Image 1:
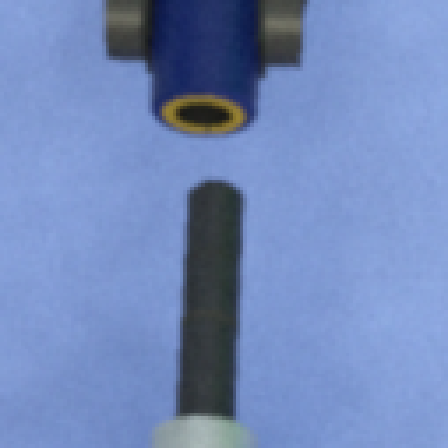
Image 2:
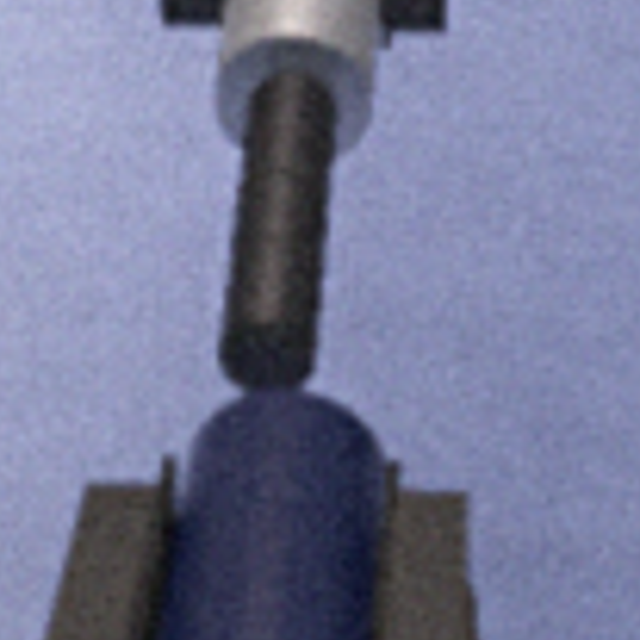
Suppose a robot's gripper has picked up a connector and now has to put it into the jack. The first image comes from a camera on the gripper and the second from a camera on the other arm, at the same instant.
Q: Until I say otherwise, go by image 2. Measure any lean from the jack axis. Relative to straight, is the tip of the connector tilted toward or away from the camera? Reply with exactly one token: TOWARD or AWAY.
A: AWAY
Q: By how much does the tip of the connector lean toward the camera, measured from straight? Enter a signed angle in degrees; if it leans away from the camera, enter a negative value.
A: -8°
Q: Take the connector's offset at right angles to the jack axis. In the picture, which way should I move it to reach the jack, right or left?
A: right
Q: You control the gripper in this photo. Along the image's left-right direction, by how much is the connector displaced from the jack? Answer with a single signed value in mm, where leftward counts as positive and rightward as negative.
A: +2.0 mm
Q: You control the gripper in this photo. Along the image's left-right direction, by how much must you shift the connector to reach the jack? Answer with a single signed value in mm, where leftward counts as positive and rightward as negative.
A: -2.0 mm
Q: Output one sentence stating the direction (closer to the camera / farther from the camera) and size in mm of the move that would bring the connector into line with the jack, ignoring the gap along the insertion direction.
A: Move it 1.3 mm farther from the camera.
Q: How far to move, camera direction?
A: 1.3 mm away from the camera.
